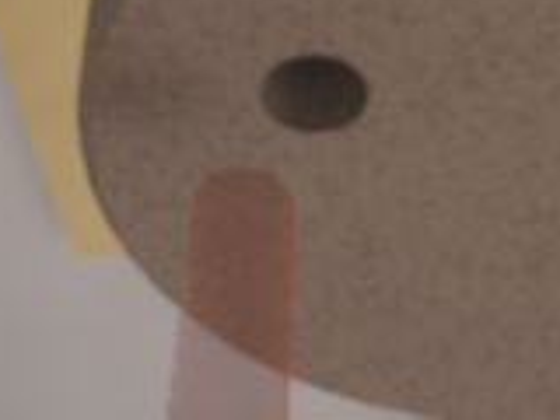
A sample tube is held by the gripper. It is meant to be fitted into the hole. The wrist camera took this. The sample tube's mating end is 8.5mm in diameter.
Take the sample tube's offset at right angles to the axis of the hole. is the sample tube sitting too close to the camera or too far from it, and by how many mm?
too far from the camera, 2.5 mm
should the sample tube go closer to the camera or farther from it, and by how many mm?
closer to the camera, 2.5 mm
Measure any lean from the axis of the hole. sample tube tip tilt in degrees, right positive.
4
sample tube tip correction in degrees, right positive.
-4
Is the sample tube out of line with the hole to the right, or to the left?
left
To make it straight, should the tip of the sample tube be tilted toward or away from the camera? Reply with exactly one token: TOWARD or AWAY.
TOWARD
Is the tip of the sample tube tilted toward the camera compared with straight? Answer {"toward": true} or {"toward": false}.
{"toward": false}
